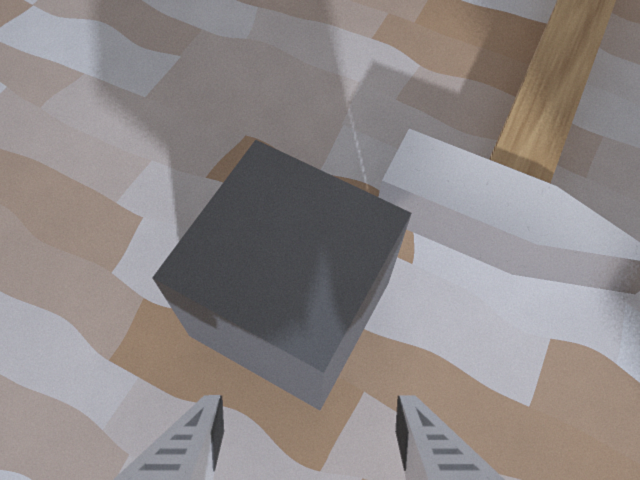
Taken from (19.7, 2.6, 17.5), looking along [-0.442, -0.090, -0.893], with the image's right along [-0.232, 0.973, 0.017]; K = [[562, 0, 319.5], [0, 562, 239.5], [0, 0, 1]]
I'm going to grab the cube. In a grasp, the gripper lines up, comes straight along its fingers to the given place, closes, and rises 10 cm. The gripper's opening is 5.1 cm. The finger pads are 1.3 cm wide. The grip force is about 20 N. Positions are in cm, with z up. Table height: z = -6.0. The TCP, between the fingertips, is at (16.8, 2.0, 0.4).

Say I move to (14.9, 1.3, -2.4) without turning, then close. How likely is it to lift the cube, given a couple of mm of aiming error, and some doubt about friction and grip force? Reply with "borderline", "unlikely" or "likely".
unlikely

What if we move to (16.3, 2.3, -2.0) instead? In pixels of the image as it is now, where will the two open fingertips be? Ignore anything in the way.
(247, 410) and (398, 410)
